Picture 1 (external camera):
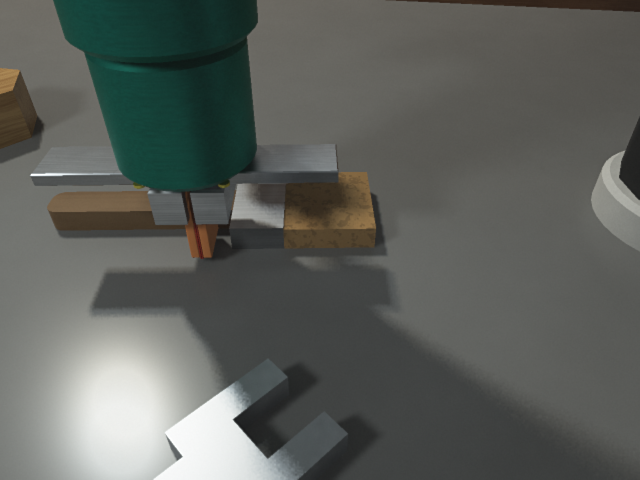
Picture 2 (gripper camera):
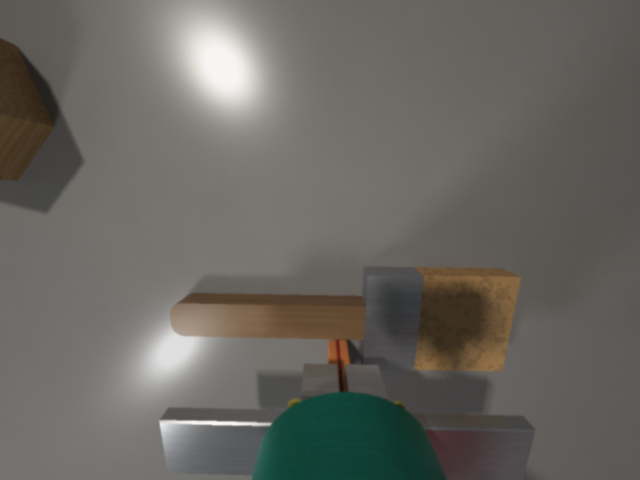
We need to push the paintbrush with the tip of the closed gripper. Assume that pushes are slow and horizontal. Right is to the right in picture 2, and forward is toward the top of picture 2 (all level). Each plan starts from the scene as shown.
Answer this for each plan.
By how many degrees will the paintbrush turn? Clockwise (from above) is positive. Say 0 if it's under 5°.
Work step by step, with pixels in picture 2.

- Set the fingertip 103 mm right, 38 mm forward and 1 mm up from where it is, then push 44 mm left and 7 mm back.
Center of mass: [372, 317]
Path: [545, 295] to [455, 306]
The line of the push goes through the center of mass.
That leaves almost no lever to turn it.
Answer: 0

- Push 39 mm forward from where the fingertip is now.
Center of mass: [372, 317]
Path: [336, 357] to [339, 291]
Looking along the push, its line passes 17 mm left of the center of mass.
Pushing on the left turns it clockwise.
Answer: 26

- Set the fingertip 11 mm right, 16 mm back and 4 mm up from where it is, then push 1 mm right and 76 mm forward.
Center of mass: [372, 317]
Path: [356, 388] to [363, 254]
Looking along the push, its line passes 6 mm left of the center of mass.
Pushing on the left turns it clockwise.
Answer: 31

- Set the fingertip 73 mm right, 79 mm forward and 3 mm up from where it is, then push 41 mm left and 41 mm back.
Center of mass: [372, 317]
Path: [497, 214] to [401, 295]
Looking along the push, its line passes 1 mm left of the center of mass.
The fingertip meets that side 45° from head-on, so it slides along it, and the force ends up left of the center of mass.
That turns it clockwise.
Answer: 10

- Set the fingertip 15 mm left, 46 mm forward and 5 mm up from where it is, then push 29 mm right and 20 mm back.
Center of mass: [372, 317]
Path: [307, 280] to [365, 319]
Looking along the push, its line passes 2 mm right of the center of mass.
The fingertip meets that side 56° from head-on, so it slides along it, and the force ends up right of the center of mass.
That turns it counterclockwise.
Answer: -14

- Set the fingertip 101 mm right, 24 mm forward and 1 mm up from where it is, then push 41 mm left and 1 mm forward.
Center of mass: [372, 317]
Path: [533, 320] to [453, 318]
The line of the push goes through the center of mass.
That leaves almost no lever to turn it.
Answer: 0
